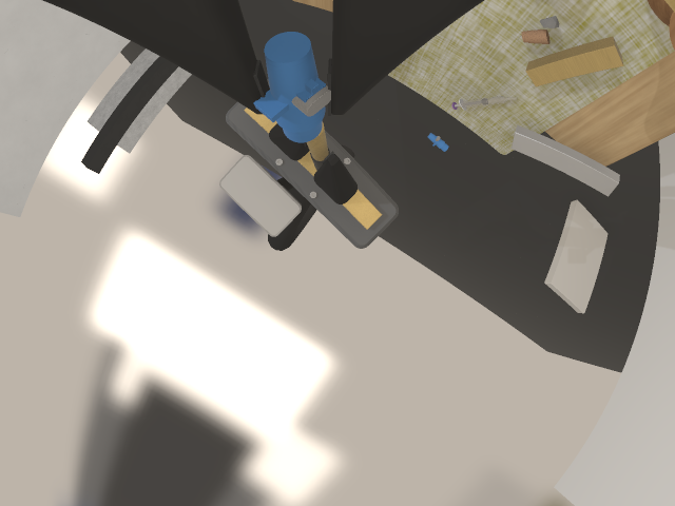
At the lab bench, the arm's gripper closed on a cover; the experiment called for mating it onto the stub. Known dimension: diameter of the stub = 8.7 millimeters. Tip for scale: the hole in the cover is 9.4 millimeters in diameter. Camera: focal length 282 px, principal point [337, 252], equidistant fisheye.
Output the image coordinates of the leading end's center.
[302, 125]
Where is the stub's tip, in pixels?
[312, 127]
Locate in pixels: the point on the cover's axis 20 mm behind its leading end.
[296, 93]
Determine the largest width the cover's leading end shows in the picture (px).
40
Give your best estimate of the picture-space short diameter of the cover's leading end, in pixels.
34
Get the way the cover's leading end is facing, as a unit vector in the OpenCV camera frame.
[-0.03, 0.03, 1.00]
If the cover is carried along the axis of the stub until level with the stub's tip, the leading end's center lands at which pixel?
[306, 135]
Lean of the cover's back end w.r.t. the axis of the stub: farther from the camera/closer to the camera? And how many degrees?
6.6° farther
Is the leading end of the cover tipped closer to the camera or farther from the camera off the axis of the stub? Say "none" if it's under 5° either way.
Closer
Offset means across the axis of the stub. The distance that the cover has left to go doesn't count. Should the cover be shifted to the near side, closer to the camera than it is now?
No
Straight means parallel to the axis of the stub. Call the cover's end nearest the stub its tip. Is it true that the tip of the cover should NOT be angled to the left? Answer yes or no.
yes
